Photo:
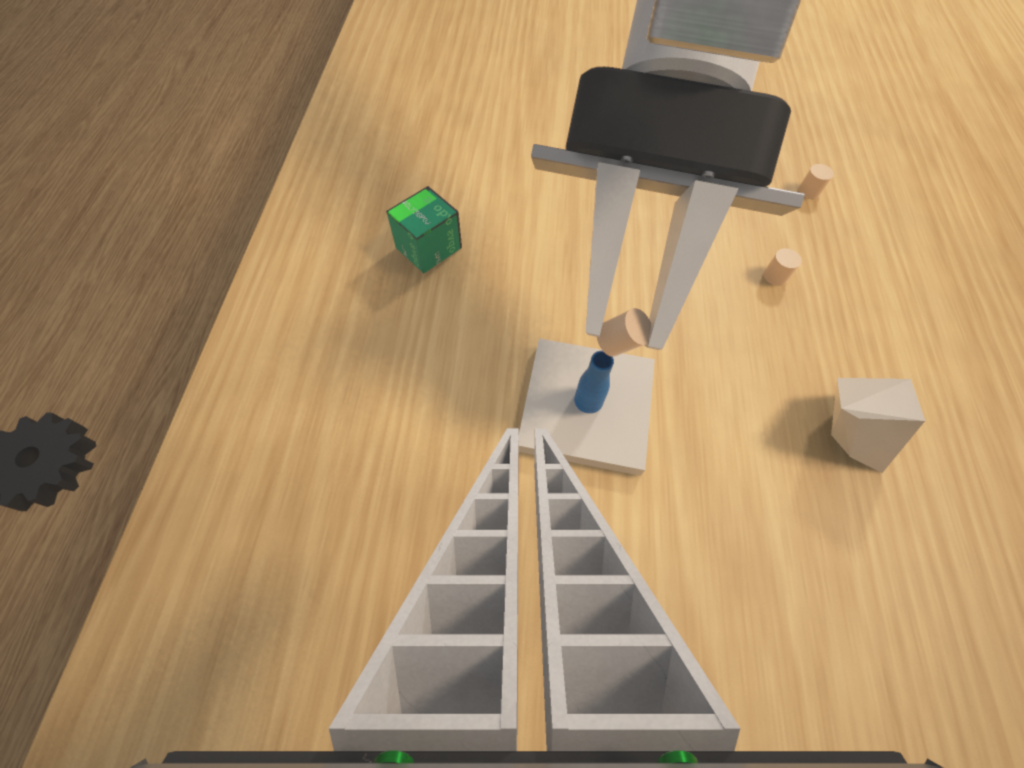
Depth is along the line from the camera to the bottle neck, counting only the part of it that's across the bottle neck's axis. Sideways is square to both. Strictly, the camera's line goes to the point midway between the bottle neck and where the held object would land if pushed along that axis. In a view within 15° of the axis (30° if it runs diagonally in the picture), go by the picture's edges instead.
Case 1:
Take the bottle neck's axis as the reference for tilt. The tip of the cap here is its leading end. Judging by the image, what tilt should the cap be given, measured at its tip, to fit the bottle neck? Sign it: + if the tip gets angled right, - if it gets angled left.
33°
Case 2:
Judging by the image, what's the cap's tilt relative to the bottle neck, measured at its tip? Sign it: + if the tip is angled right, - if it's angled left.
-33°
